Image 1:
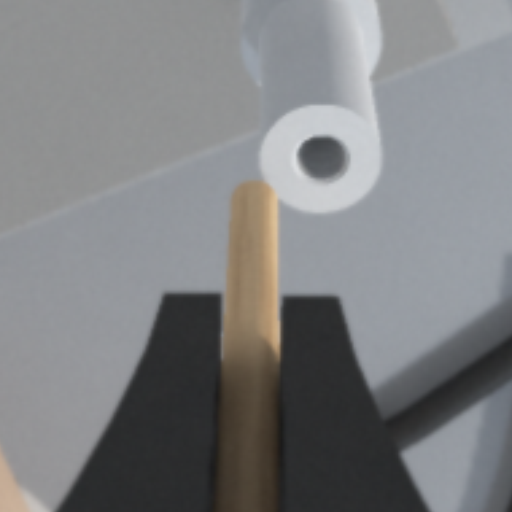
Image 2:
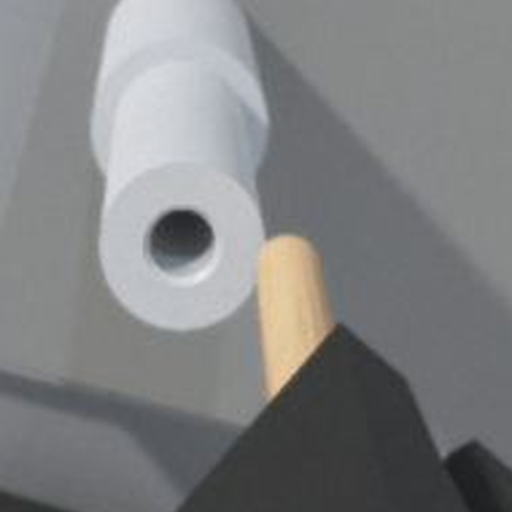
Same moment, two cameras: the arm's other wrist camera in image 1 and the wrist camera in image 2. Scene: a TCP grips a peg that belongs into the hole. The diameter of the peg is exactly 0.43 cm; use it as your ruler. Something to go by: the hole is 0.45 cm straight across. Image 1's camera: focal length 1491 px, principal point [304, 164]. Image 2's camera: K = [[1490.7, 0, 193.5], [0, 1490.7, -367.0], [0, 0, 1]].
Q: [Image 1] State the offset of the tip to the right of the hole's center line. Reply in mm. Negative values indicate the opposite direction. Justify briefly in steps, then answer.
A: Tip at [254, 200], hole at [320, 159]
Gap along the axis ≈ 1.2 mm
Pushed straight in, it lands at [254, 194]
Its miss has a component of 68.0 px left
Scale that way ≈ 10.88 px/mm
Offset = 68.0 / 10.88 = 6.2 mm
Answer: -6.2
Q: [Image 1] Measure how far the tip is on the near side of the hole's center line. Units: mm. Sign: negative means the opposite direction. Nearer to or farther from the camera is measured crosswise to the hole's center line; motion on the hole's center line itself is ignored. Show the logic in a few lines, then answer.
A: Image 1: tip at [254, 200], hole at [320, 159]
Image 2: tip at [287, 267], hole at [182, 245]
Let g be the gap along the axis, d the offset away from image 1's camera, and s the offset to the right in image 1
s ≈ -6.3 mm
In image 1 it looks 3.3 mm out along the axis: 0.46 g + 0.88 d + 0.04 s = 3.3
In image 2 it looks 1.6 mm out along the axis: 0.34 g - 0.74 d - 0.58 s = 1.6
Solving: g = 1.3 mm, d = 3.4 mm
Answer: -3.4
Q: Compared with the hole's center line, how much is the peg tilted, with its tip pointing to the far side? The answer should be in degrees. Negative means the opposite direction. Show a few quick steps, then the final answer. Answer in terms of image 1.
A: Tip at [254, 200]
30 mm back along its center line: [249, 384]
If it were straight, that would be at [254, 398]
The difference has a component of 13.5 px to the near side
At about 11.05 px/mm, that's 13.5 / 11.05 = 1.2 mm
Its rear end leans asin(1.2 / 30) = 2° that way, so its tip points to the far side
Answer: 2
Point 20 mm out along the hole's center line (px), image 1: [330, 275]
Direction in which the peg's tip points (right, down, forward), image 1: [-0.02, -0.43, 0.90]
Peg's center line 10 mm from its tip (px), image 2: [298, 338]
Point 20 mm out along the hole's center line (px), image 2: [185, 383]
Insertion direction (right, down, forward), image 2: [-0.02, 0.04, 1.00]
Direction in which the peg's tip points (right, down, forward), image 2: [0.00, 0.00, 1.00]
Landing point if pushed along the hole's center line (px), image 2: [286, 260]
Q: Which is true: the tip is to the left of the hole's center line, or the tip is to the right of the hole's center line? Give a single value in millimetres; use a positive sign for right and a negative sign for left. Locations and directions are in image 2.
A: 6.9
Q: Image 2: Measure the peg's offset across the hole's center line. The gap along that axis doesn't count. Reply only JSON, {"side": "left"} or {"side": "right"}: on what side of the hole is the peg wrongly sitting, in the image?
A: {"side": "right"}
